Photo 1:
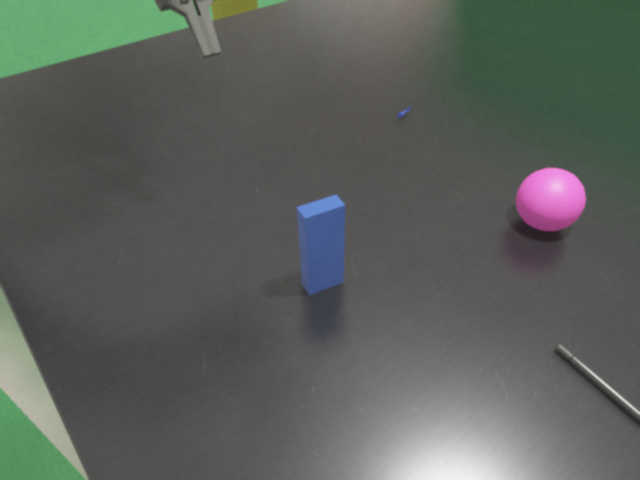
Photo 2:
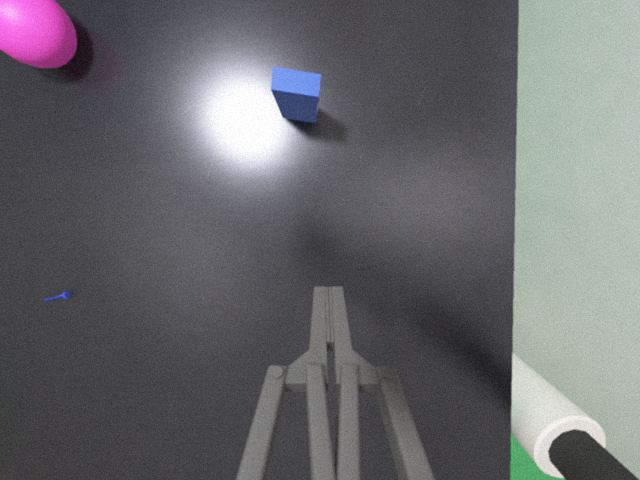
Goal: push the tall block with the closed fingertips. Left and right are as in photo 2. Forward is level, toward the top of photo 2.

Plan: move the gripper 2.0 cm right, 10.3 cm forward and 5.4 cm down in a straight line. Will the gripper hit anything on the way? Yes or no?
No
